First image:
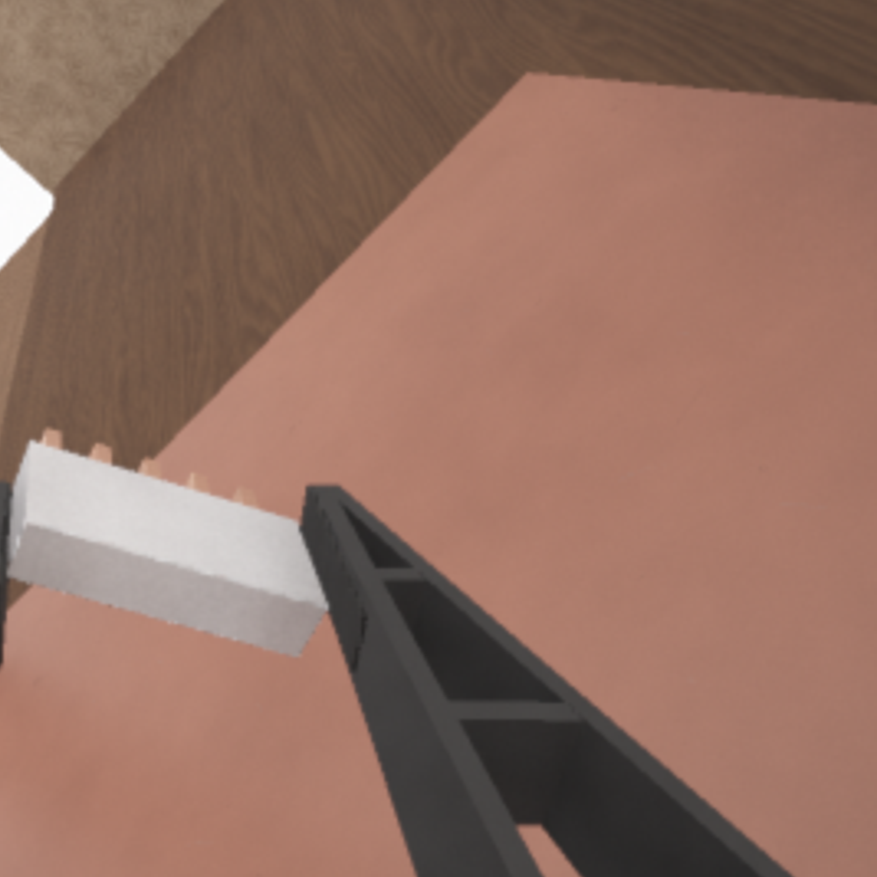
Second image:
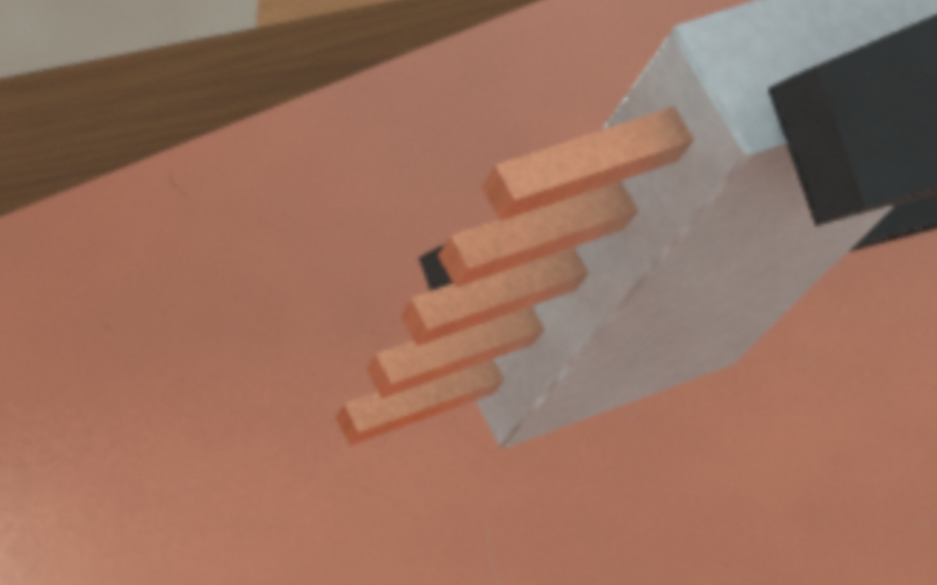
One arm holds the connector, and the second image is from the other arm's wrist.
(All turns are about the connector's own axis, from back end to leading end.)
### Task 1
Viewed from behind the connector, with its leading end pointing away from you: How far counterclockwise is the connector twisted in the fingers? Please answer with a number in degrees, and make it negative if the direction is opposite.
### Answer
-18

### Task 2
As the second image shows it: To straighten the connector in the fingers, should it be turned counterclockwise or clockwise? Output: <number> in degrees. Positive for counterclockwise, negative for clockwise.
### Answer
-18

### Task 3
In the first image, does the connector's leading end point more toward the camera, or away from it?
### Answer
Away

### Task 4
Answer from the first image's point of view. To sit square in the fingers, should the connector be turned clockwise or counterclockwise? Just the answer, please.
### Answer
Counterclockwise

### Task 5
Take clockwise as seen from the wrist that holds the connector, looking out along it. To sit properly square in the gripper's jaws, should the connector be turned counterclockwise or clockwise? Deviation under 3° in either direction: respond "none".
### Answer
Counterclockwise
